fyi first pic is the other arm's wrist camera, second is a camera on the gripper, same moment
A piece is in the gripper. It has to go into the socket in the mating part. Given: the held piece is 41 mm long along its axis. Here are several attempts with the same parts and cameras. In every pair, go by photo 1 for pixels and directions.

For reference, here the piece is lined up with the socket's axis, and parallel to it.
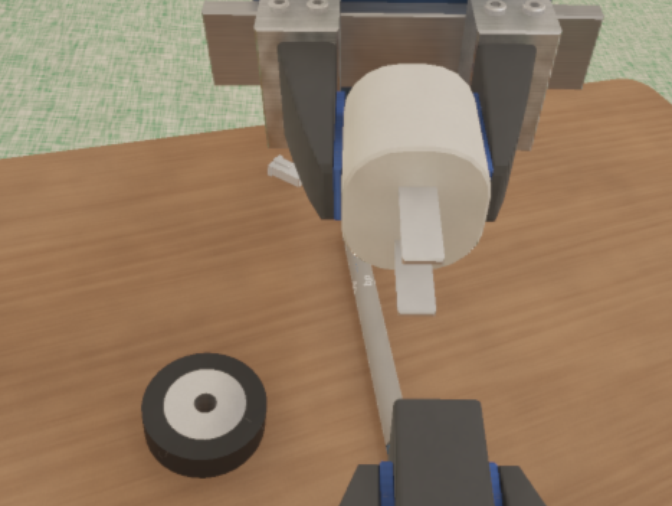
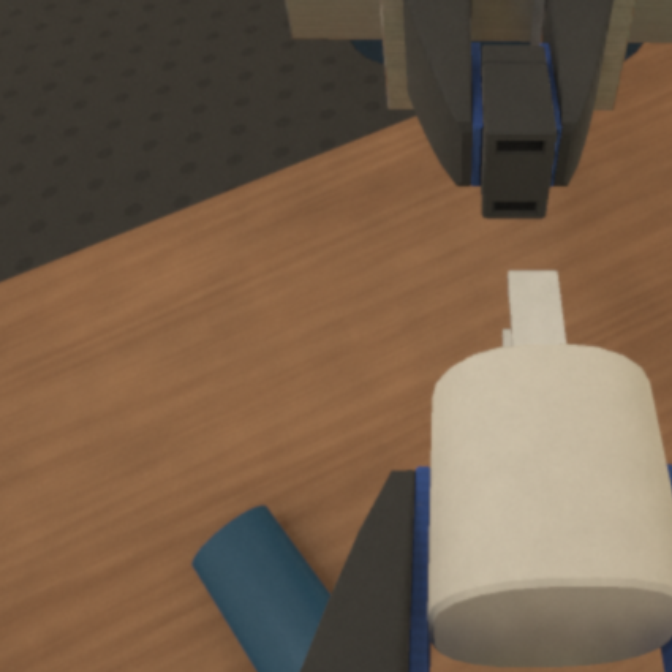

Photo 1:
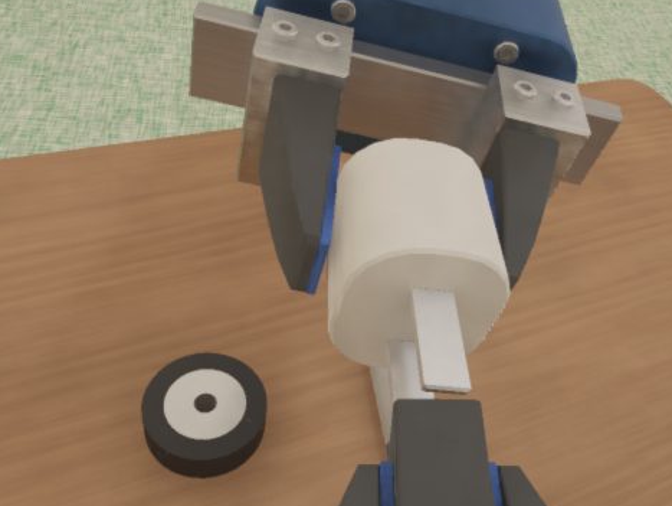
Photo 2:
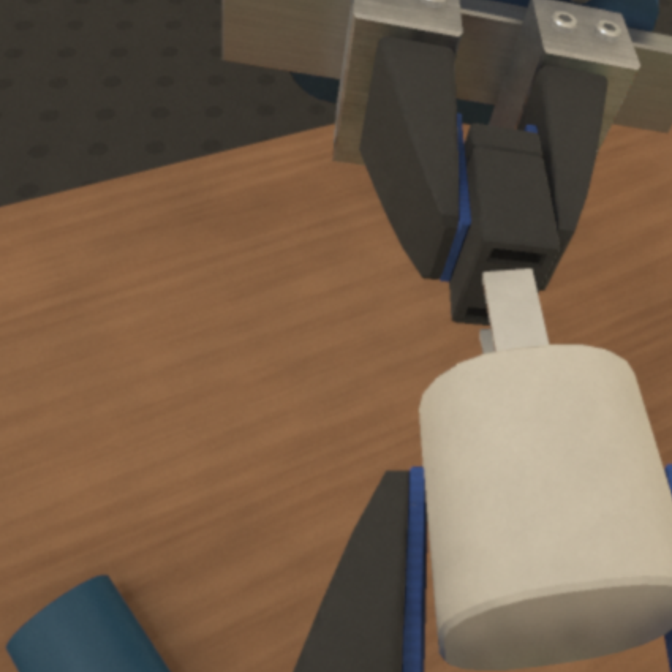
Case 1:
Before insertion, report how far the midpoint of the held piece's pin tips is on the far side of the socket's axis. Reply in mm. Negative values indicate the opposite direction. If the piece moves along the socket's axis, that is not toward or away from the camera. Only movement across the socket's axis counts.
-0.1

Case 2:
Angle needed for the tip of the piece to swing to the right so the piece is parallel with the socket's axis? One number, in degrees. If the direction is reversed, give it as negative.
-3

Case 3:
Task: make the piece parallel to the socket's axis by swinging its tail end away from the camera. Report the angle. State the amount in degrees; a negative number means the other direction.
1

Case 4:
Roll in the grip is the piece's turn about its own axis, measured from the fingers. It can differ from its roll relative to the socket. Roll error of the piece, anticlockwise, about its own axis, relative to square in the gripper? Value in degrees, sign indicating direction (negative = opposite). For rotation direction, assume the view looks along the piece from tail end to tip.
0

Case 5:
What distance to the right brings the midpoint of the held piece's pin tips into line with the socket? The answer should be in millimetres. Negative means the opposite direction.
-0.2

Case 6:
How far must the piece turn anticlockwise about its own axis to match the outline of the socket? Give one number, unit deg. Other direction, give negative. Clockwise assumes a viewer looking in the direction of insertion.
-13
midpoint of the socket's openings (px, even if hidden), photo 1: [430, 433]
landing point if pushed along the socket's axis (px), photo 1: [432, 433]

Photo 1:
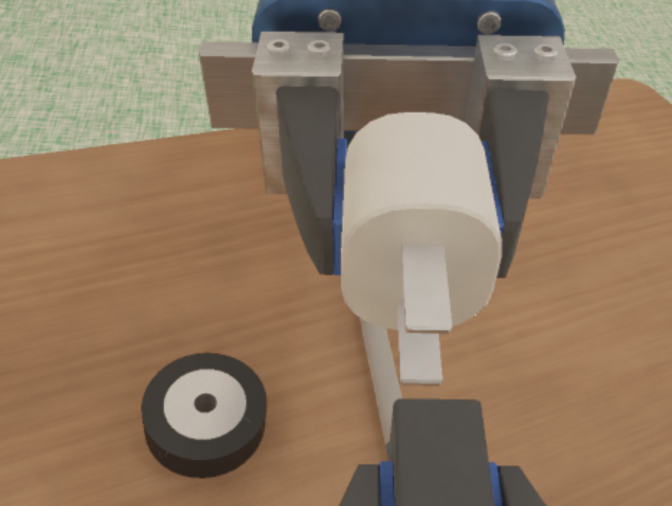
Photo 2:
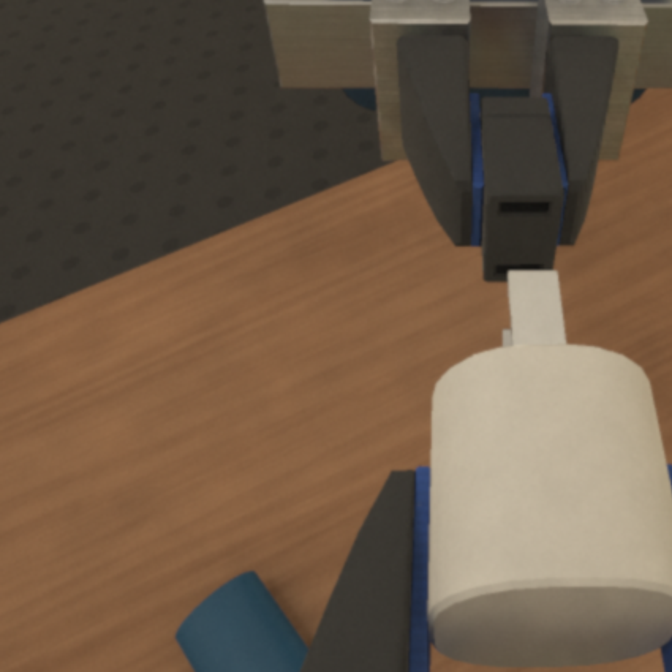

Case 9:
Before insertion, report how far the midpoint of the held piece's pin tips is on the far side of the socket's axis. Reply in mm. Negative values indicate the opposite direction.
0.0

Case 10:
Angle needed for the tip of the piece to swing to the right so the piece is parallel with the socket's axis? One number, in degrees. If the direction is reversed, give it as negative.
0

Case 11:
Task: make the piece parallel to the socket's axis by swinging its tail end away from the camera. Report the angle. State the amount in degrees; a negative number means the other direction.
-2

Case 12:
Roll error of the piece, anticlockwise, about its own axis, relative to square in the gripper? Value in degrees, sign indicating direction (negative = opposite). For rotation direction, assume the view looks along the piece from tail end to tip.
0

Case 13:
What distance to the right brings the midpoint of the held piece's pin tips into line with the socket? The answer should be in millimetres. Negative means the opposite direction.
0.0

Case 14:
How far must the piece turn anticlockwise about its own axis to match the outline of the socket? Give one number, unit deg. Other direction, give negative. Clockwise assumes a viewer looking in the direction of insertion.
0
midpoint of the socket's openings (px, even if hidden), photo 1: [430, 433]
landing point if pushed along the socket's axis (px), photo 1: [430, 433]

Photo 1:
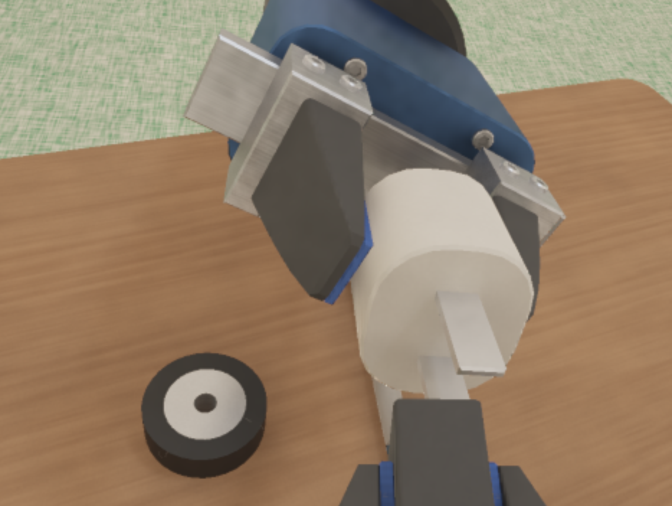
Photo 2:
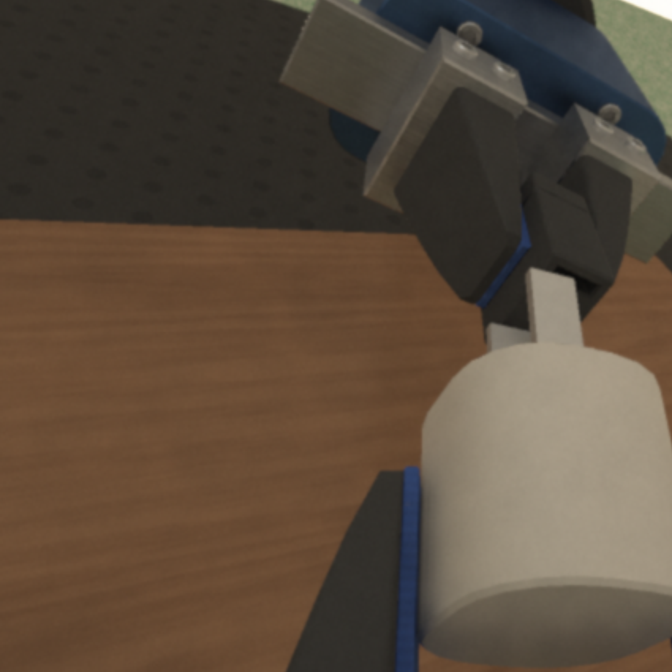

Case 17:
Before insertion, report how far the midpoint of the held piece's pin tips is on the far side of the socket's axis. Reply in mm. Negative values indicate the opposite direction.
-1.1

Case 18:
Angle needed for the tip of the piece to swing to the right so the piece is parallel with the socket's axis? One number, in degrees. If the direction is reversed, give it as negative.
-7

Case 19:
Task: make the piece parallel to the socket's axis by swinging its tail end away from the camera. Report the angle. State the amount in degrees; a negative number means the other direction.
-12

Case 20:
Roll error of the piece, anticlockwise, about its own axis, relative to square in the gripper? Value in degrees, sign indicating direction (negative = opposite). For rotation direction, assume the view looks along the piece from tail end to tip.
-21

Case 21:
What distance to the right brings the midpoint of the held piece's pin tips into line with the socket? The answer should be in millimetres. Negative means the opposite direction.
-5.5

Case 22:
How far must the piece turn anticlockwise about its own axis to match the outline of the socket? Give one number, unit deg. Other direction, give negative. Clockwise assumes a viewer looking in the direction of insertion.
-9
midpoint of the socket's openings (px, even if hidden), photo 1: [430, 433]
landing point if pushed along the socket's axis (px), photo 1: [471, 426]

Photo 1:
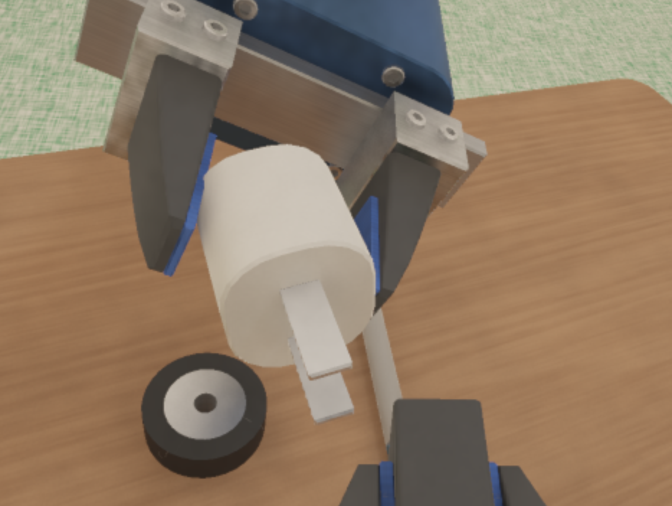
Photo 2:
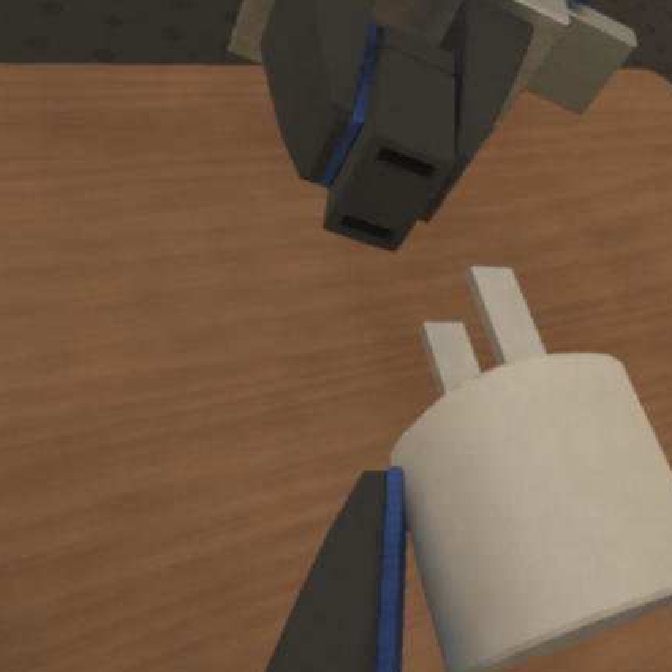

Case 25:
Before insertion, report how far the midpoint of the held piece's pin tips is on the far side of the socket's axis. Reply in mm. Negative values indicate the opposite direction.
3.8

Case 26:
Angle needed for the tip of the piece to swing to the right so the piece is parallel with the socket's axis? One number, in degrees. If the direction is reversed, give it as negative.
-19

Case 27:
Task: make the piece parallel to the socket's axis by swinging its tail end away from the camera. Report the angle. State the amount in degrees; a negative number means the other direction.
1

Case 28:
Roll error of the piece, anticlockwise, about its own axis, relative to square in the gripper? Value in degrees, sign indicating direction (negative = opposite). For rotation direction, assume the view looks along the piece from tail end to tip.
-30

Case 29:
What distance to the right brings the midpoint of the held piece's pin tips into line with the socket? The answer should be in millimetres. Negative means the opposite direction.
13.3

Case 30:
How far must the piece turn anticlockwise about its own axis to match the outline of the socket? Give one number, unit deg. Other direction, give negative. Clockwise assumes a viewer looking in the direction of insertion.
2
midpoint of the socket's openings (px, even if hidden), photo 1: [430, 433]
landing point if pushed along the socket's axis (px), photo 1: [331, 448]

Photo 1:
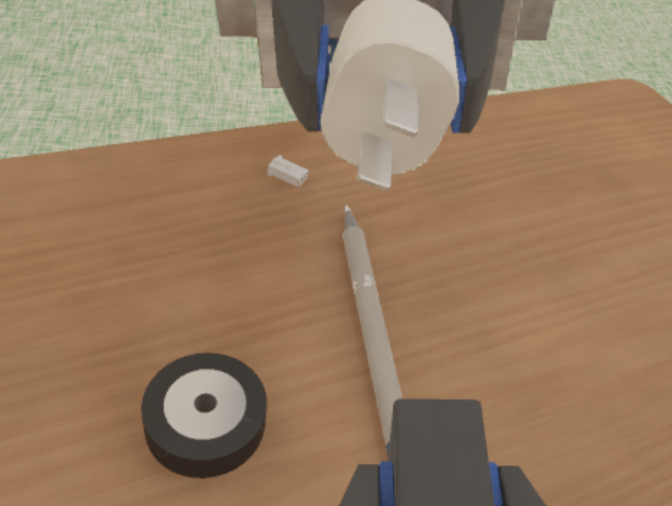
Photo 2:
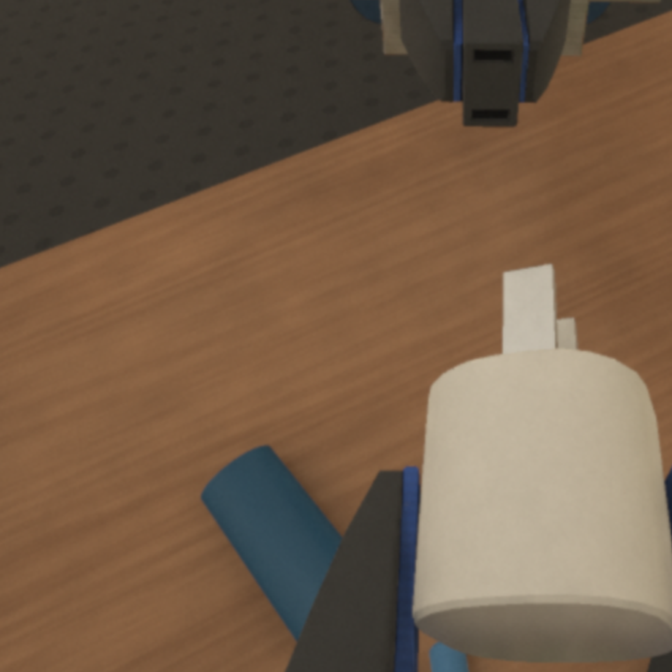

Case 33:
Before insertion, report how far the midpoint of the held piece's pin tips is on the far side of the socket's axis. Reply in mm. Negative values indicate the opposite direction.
-2.8

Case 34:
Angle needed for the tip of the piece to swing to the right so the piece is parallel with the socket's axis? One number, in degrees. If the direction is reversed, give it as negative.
2

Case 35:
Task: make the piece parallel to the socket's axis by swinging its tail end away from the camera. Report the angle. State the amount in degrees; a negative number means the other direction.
-7

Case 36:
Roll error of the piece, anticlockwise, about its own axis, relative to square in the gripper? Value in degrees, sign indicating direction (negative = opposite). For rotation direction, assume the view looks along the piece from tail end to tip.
20

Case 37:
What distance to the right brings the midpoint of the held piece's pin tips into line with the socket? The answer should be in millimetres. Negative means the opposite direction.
4.3

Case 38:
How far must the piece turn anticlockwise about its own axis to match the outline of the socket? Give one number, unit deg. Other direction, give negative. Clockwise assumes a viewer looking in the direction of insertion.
-20
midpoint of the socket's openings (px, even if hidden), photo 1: [430, 433]
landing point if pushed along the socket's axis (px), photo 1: [396, 425]
